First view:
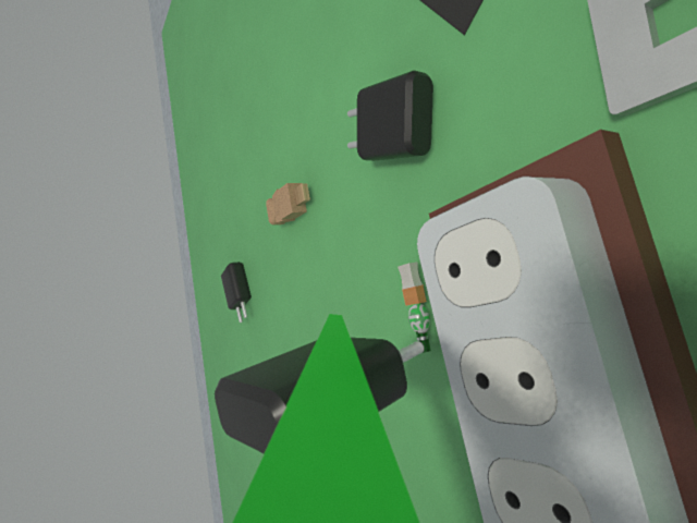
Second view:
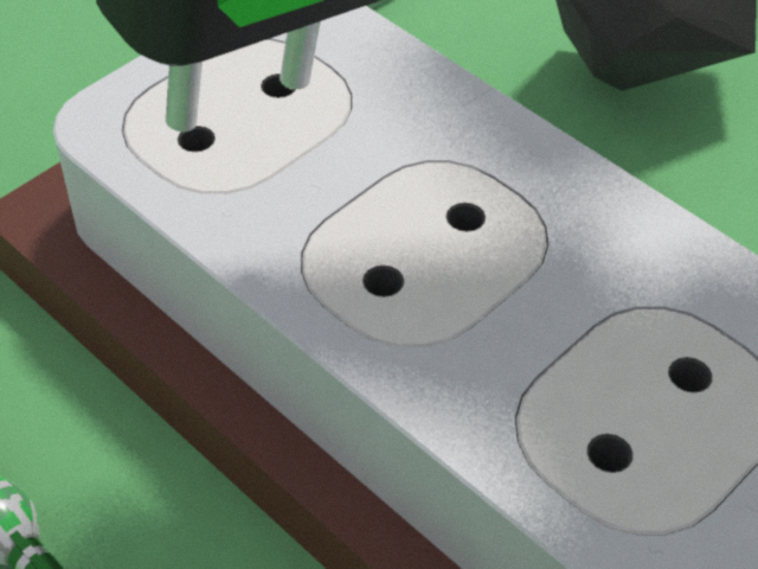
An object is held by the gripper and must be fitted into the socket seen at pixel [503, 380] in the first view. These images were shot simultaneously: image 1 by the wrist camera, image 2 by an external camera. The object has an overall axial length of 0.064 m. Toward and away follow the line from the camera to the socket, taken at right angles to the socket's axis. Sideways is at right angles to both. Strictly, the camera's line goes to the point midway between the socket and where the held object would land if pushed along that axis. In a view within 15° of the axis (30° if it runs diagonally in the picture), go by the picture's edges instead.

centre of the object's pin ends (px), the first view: [399, 345]
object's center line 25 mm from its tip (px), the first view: [350, 369]
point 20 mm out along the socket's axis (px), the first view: [467, 396]
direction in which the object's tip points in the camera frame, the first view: [0.73, -0.19, 0.66]
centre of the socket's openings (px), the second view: [425, 248]
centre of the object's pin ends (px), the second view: [239, 101]
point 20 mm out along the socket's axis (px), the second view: [431, 157]
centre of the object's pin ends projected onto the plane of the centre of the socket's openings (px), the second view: [251, 240]
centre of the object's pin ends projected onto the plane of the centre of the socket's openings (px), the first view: [452, 330]

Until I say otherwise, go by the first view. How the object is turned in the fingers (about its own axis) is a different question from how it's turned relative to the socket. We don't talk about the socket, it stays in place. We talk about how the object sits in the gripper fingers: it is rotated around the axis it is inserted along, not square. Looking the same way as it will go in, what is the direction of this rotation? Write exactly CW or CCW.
CCW

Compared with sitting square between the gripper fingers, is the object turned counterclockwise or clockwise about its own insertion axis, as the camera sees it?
Counterclockwise

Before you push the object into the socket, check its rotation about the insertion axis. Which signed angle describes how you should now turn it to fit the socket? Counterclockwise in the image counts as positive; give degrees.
+9°

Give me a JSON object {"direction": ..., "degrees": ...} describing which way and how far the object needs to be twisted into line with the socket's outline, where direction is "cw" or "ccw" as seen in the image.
{"direction": "ccw", "degrees": 9}

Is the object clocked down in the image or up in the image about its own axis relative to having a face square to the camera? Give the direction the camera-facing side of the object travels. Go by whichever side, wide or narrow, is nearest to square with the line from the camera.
down

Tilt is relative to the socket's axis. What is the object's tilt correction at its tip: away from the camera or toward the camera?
The tip needs 5° toward the camera.

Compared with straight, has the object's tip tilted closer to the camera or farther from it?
Farther from the camera.

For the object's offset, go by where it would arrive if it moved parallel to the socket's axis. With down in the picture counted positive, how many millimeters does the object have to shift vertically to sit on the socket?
23.8 mm

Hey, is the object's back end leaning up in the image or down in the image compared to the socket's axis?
down

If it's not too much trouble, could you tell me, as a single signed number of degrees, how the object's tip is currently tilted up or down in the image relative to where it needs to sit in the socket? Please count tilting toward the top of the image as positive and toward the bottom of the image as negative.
+8°

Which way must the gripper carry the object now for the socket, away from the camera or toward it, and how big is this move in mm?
Toward the camera, 13.9 mm.

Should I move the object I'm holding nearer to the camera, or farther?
I should move it nearer.

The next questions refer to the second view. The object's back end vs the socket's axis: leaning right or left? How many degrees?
9 degrees right

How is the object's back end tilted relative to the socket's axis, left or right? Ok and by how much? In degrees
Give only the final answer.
9 degrees right
